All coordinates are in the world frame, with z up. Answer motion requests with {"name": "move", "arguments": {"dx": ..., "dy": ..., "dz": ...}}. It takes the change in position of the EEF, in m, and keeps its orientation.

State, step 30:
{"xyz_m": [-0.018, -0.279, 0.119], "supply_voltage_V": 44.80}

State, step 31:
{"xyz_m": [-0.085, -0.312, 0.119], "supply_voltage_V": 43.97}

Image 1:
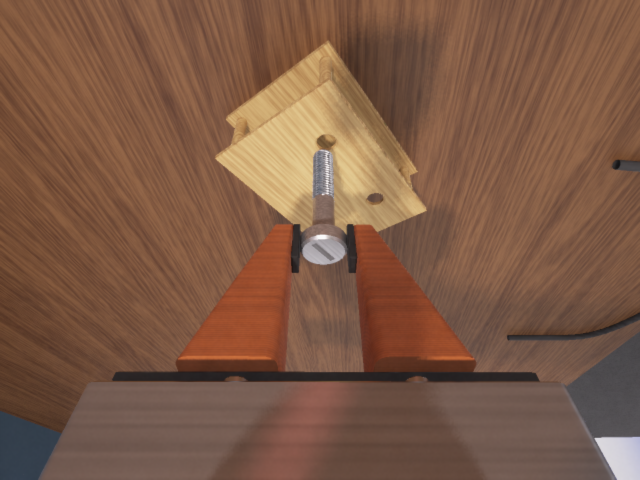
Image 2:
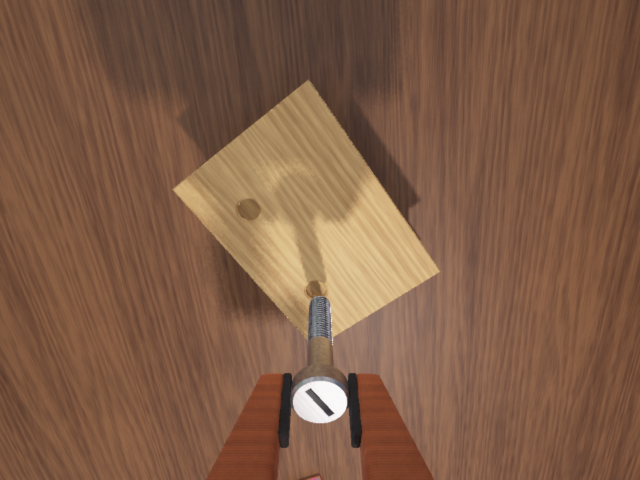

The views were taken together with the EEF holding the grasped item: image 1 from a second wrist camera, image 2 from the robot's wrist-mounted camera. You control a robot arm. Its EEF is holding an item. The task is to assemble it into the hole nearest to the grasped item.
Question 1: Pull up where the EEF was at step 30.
[-0.018, -0.279, 0.119]
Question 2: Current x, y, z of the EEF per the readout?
[-0.085, -0.312, 0.119]
